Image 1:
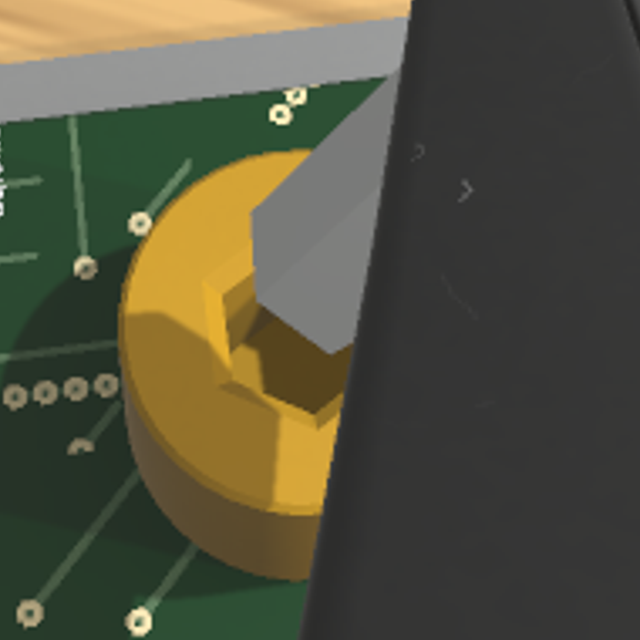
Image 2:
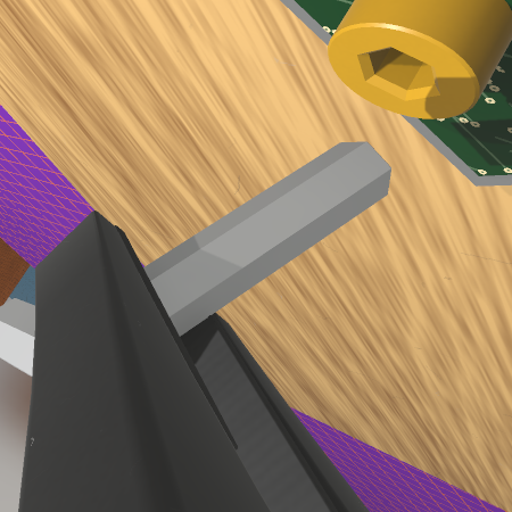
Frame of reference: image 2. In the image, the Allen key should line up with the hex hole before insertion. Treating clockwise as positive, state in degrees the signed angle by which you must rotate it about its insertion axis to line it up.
-4°
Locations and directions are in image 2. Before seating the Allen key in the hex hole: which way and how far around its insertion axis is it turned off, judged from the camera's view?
clockwise 4°
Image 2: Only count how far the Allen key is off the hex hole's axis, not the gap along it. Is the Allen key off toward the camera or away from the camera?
toward the camera
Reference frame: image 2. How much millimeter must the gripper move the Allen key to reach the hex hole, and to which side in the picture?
2.4 mm to the left
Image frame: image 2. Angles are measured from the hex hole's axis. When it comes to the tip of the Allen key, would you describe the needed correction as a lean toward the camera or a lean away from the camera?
Toward
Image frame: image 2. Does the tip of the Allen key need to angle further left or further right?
Further left
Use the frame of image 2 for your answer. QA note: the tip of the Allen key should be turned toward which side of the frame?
Left
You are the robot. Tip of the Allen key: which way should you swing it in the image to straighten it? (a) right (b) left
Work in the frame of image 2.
b
